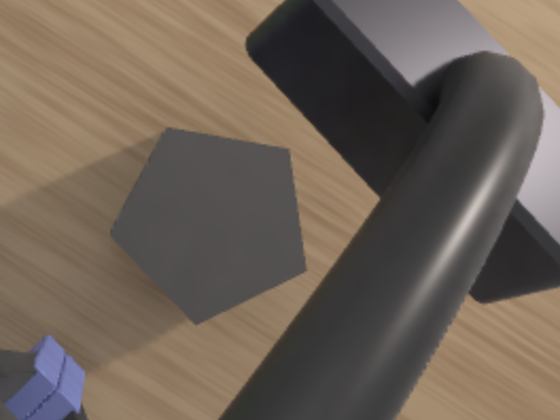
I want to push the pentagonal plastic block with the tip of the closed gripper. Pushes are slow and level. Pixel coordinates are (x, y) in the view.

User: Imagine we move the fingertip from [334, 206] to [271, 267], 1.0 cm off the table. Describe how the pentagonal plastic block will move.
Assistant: It slides, and turns clockwise by about 35° (seen from above).
